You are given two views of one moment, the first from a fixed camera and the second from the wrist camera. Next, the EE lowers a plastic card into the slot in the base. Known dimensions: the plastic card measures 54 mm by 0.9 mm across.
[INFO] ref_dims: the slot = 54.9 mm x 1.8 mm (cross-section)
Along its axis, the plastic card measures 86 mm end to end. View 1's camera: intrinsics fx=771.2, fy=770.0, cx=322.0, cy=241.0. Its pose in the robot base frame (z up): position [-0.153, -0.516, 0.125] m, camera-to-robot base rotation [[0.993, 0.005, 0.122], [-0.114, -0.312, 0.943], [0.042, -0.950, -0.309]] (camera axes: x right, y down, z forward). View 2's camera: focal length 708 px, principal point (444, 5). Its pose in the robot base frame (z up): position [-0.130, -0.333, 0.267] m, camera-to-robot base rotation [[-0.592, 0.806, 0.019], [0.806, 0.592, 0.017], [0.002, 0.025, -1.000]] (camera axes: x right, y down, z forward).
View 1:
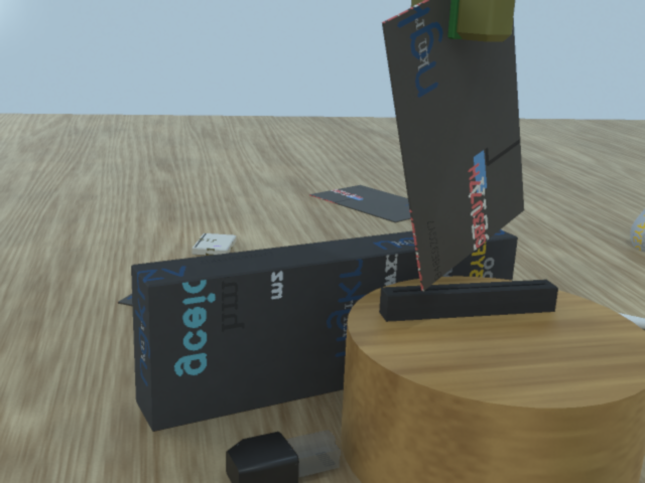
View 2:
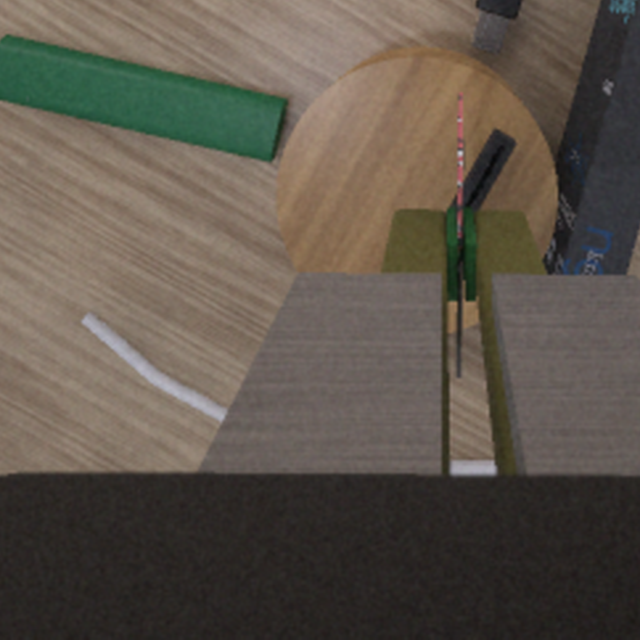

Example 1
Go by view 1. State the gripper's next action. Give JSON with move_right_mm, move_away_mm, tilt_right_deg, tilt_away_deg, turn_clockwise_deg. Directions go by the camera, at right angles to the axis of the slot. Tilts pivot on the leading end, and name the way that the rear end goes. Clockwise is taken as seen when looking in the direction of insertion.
{"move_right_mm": -0.2, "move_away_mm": 0.3, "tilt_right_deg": 10, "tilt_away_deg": 17, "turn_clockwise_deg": 29}
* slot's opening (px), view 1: (471, 286)
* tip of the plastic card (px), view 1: (475, 248)
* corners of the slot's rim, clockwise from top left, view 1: (393, 289), (542, 282), (544, 284), (395, 291)
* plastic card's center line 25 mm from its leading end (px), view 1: (469, 183)
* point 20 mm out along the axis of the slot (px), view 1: (477, 230)
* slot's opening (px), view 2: (461, 217)
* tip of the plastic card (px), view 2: (461, 231)
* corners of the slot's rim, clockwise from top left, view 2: (499, 146), (503, 149), (424, 288), (419, 285)
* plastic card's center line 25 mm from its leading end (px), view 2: (461, 230)
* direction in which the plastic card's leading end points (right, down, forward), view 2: [0.03, 0.31, 0.95]
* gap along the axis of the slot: 1.4 cm
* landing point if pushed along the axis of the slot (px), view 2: (460, 217)
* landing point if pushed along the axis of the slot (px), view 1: (471, 287)
